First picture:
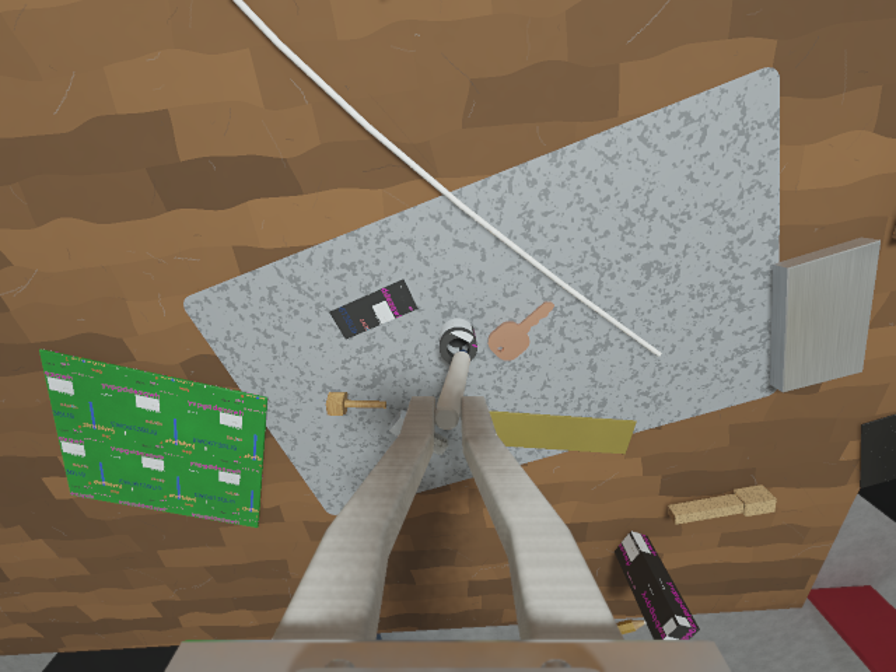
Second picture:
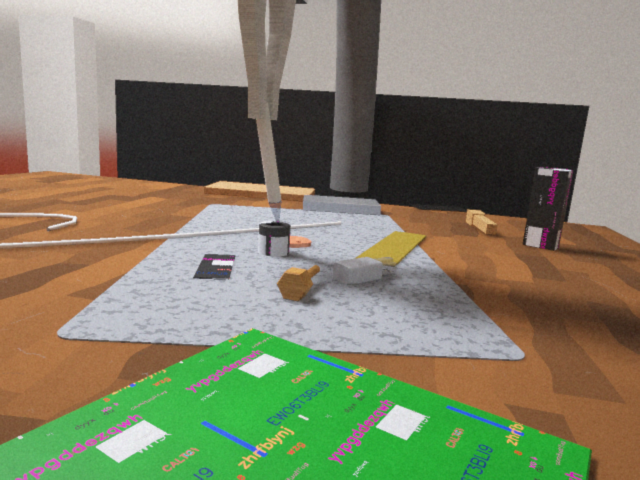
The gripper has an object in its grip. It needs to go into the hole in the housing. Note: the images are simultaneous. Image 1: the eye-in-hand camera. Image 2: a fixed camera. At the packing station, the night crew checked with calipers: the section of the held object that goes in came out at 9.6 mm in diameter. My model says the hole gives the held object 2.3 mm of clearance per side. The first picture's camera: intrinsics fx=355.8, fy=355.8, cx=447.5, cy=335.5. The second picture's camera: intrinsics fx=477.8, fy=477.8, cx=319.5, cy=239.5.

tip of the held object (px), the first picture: (463, 350)
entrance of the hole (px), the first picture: (458, 348)
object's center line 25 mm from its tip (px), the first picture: (460, 364)
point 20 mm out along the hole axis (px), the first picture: (459, 364)
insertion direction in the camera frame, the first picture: [0.00, -0.40, 0.92]
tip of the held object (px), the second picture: (278, 223)
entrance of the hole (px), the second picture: (275, 224)
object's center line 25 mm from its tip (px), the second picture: (273, 190)
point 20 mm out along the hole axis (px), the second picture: (276, 197)
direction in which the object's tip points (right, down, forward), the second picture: [0.11, 0.95, 0.29]
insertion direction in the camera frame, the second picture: [-0.07, 0.97, 0.23]
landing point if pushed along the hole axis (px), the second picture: (277, 223)
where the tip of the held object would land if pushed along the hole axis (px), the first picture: (463, 350)
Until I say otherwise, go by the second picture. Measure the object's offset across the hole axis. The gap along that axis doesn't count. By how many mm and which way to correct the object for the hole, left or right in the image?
2 mm left
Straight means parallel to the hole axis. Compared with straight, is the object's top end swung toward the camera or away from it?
The top end is swung toward the camera.
